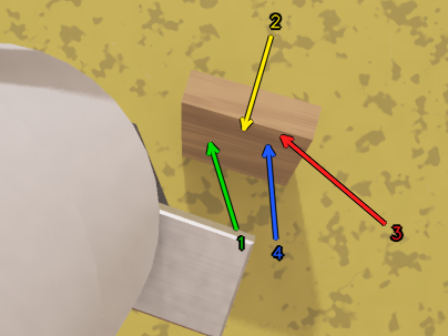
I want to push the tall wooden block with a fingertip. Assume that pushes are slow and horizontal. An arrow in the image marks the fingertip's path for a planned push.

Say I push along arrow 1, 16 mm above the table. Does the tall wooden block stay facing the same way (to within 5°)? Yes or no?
No
